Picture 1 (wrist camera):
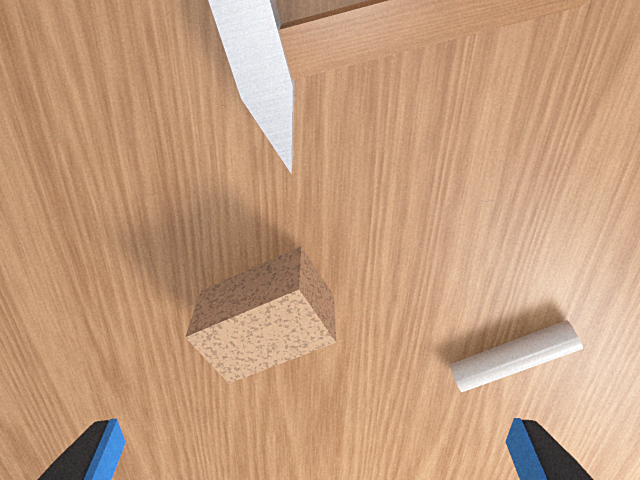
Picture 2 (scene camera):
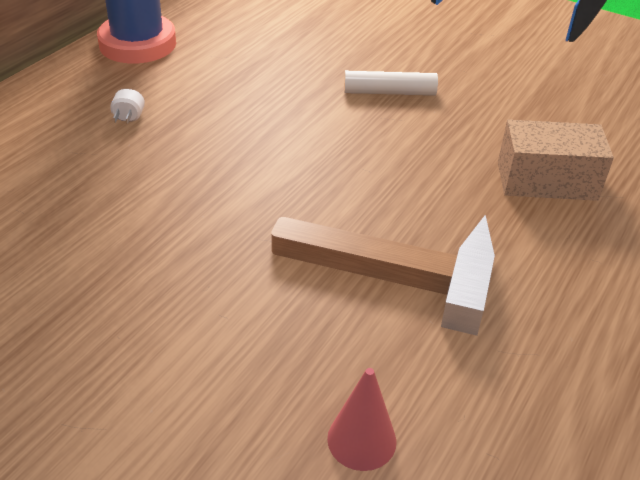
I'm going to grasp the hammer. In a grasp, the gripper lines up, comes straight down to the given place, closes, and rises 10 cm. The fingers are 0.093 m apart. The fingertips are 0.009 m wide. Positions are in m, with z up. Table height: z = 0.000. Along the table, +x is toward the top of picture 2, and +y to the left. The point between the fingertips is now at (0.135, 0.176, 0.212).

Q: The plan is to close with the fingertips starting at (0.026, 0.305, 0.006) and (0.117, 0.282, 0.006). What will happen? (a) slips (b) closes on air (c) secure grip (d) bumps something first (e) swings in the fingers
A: d
